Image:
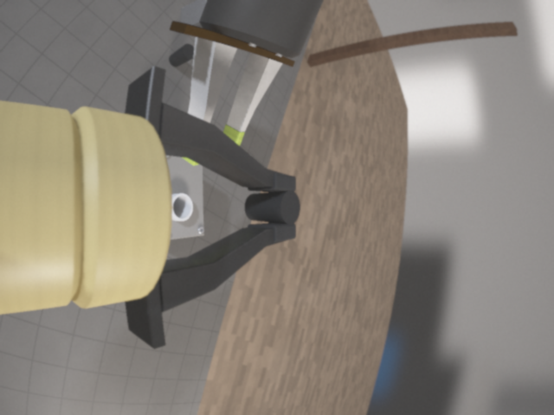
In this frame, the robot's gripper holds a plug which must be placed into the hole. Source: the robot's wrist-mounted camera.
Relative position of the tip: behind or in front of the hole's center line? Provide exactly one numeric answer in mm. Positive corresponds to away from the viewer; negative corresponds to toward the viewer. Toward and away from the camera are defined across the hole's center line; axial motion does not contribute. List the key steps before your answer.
Tip at (253, 207), hole at (182, 207)
Gap along the axis ≈ 84.5 mm
Pushed straight in, it lands at (177, 207)
Its miss has a component of 4.4 px toward the viewer
Scale that way ≈ 0.95 px/mm
Offset = 4.4 / 0.95 = 4.6 mm
Answer: -4.6
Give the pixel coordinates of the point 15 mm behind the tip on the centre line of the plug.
(272, 207)
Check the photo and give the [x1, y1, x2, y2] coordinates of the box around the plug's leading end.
[244, 193, 262, 220]
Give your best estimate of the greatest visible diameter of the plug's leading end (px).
27 px
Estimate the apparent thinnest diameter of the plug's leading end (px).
18 px
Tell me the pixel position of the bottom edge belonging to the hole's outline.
(182, 218)
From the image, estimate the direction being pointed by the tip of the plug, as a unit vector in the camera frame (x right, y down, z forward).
[-0.79, -0.01, 0.61]
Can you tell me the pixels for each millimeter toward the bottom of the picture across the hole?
1.2
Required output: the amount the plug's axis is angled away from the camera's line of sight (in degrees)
48°
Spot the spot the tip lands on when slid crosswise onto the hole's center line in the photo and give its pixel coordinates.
(258, 207)
